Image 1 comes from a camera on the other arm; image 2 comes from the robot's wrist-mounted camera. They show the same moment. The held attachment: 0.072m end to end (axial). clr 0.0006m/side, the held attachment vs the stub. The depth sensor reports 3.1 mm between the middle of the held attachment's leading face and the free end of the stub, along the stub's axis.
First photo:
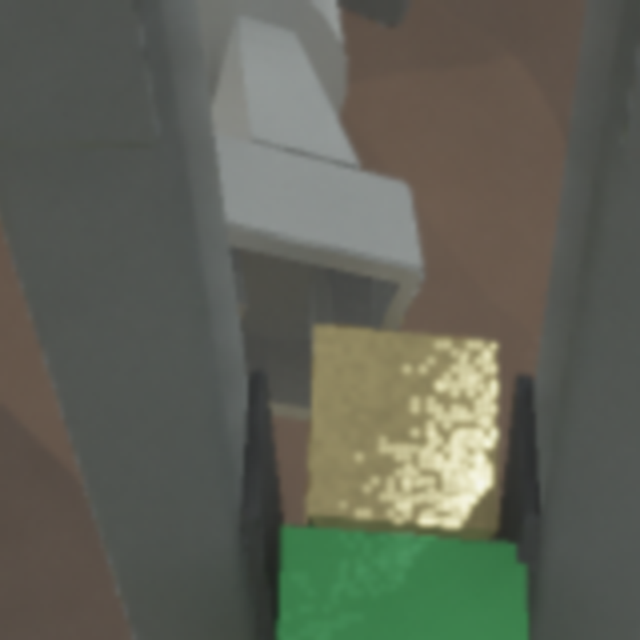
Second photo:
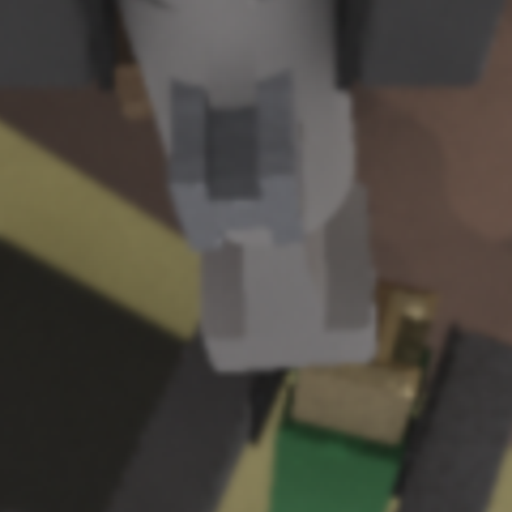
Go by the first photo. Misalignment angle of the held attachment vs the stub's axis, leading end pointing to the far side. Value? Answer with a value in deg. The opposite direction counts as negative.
0

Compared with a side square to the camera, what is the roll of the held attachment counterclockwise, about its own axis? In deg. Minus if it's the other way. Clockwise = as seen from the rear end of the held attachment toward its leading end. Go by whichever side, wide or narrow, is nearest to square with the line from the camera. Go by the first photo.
23

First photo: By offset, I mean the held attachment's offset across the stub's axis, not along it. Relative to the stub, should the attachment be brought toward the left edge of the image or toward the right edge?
It should be brought toward the right edge.

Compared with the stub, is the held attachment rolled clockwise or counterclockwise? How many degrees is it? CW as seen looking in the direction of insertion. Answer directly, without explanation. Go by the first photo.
16 deg counterclockwise

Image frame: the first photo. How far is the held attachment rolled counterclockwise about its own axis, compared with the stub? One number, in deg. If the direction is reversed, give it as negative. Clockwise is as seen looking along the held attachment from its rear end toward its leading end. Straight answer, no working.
16

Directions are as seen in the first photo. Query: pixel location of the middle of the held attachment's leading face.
(282, 336)

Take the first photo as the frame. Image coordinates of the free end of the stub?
(396, 379)

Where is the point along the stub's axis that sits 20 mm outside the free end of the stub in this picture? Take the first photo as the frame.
(400, 198)

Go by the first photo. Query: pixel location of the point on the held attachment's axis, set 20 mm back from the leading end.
(257, 154)

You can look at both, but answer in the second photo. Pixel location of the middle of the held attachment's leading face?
(292, 295)

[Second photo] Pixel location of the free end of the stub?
(371, 323)

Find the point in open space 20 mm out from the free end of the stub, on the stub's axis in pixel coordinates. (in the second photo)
(389, 248)

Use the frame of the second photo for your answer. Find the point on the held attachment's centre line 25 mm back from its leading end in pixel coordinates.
(269, 183)

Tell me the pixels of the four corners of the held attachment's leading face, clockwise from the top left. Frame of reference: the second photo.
(213, 232), (369, 220), (377, 362), (213, 373)

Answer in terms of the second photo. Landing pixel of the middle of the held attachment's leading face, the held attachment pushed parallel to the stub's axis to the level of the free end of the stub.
(291, 305)

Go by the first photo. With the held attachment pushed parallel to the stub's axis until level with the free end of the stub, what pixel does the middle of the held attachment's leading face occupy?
(280, 366)

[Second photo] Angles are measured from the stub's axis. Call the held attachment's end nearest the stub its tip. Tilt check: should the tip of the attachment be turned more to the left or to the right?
left
